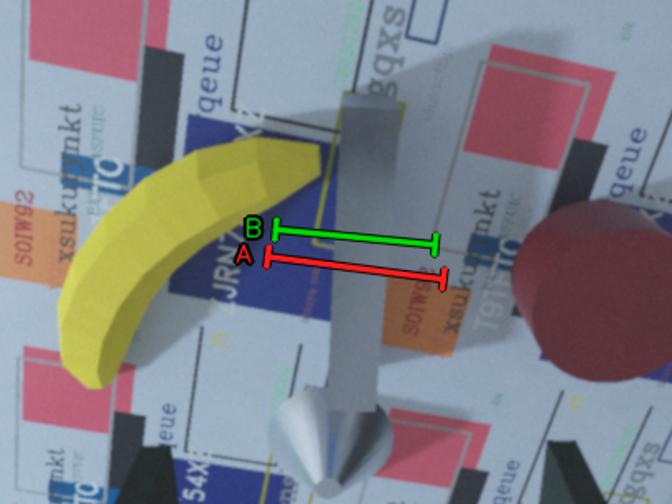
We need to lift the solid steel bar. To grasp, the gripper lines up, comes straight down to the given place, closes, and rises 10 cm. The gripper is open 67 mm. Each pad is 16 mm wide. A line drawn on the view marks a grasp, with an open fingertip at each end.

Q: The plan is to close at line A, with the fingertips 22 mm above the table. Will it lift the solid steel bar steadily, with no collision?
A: Yes.
